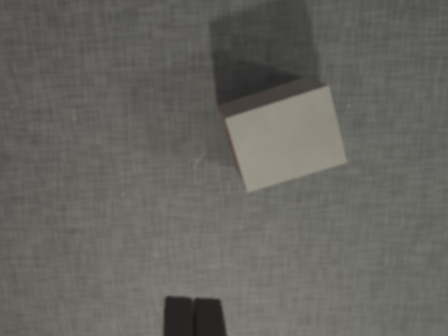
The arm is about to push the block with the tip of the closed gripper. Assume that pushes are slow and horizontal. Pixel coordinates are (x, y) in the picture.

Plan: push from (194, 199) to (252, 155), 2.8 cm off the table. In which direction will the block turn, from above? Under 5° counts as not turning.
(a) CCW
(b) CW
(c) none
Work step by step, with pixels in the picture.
In the picture, it goes mostly right.
The center of mass is at (277, 132).
The push's line passes through the center of mass.
Pushing right, through the center of mass, slides it with almost no turn.
Answer: c
